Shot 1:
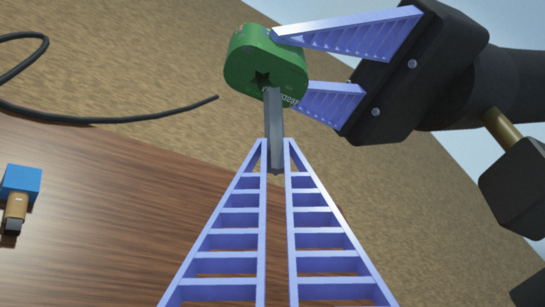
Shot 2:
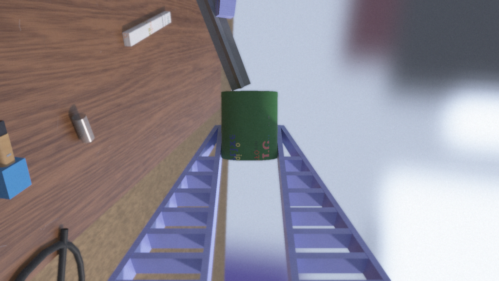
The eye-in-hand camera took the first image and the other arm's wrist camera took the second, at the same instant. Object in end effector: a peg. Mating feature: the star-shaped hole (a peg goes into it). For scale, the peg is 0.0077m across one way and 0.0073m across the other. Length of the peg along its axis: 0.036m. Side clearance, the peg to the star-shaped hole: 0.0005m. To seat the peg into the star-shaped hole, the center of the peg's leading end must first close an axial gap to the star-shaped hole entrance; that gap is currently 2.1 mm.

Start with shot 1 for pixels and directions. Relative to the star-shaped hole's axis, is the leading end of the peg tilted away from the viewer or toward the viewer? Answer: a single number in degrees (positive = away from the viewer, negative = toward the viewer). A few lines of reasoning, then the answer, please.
Leading end at [272, 91]
30 mm back along its center line: [276, 157]
If it were straight, that would be at [273, 134]
The difference has a component of 27.4 px away from the viewer
At about 2.23 px/mm, that's 27.4 / 2.23 = 12.3 mm
Its tail end leans asin(12.3 / 30) = 24° that way, so its leading end points toward the viewer
So: -24
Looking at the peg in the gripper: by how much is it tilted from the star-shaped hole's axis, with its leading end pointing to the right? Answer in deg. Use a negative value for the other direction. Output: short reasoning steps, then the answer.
Leading end at [272, 91]
30 mm back along its center line: [276, 157]
If it were straight, that would be at [273, 134]
The difference has a component of 3.8 px to the right
At about 2.81 px/mm, that's 3.8 / 2.81 = 1.4 mm
Its tail end leans asin(1.4 / 30) = 3° that way, so its leading end points to the left
So: -3
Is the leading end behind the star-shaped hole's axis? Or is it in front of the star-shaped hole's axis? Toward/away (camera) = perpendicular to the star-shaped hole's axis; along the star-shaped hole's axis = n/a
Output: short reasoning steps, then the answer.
Shot 1: leading end at [272, 91], star-shaped hole at [261, 80]
Shot 2: leading end at [241, 87], star-shaped hole at [245, 93]
Let g be the gap along the axis, d the offset away from shot 1's camera, and s the offset to the right in shot 1
s ≈ 4.7 mm
In shot 1 it looks 4.3 mm out along the axis: 0.46 g + 0.89 d - 0.03 s = 4.3
In shot 2 it looks 2.4 mm out along the axis: 1.0 g + 0.02 d + 0.05 s = 2.4
Solving: g = 2.1 mm, d = 3.9 mm
So: Behind
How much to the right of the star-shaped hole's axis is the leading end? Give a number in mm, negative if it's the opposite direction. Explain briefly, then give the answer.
Leading end at [272, 91], star-shaped hole at [261, 80]
Gap along the axis ≈ 2.1 mm
Pushed straight in, it lands at [272, 88]
Its miss has a component of 11.5 px to the right
Scale that way ≈ 2.46 px/mm
Offset = 11.5 / 2.46 = 4.7 mm
So: 4.7
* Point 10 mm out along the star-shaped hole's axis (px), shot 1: [261, 92]
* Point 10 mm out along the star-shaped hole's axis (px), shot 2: [245, 67]
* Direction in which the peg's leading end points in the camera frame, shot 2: [0.35, 0.89, 0.29]
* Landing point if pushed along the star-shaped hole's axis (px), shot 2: [241, 92]
